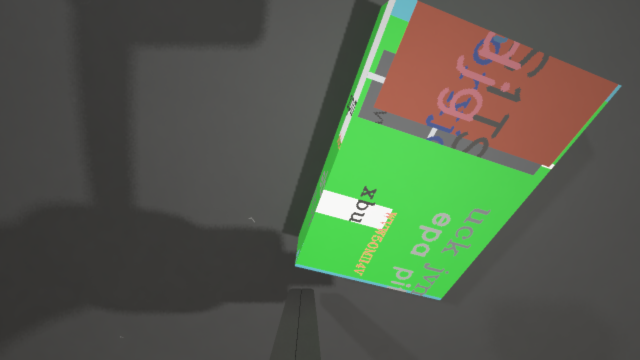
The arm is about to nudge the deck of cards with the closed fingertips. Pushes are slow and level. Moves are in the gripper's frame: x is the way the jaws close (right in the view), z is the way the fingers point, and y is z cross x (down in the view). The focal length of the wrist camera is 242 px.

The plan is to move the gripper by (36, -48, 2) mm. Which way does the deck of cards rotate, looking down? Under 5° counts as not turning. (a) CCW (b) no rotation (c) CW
b

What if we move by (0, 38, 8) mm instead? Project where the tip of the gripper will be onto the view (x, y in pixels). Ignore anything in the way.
(307, 323)
